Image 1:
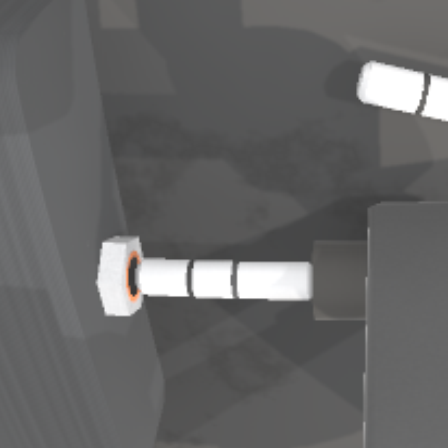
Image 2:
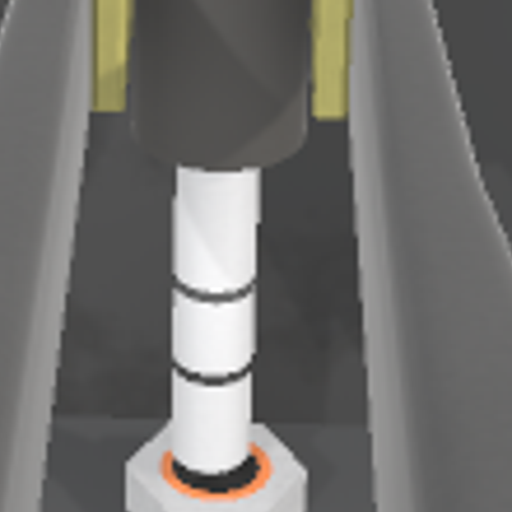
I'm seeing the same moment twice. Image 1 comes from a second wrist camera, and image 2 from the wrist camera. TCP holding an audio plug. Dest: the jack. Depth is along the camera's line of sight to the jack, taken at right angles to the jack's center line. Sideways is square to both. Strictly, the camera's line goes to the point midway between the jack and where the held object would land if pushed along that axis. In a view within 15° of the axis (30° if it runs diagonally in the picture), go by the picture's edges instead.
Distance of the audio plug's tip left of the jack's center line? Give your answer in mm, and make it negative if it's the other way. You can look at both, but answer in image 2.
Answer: 1
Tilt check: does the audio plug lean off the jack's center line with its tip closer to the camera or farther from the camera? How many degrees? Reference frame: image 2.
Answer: 0 degrees
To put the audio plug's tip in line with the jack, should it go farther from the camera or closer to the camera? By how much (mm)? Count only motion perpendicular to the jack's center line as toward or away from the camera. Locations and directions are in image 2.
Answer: 0 mm
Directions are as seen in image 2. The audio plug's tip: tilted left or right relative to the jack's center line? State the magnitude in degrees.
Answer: 0 degrees
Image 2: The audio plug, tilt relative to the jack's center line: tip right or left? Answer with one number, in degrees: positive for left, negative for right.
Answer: 0
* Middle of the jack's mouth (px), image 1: (133, 276)
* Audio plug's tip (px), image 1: (139, 276)
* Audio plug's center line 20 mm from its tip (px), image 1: (255, 280)
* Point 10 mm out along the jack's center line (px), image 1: (190, 278)
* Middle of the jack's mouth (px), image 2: (215, 466)
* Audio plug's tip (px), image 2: (209, 458)
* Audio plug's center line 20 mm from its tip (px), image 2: (215, 243)
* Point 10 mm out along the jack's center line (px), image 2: (218, 362)
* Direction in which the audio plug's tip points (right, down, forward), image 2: [-0.02, 0.92, 0.38]
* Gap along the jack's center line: 1 mm
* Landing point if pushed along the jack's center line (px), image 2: (209, 470)
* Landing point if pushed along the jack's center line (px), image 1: (132, 275)
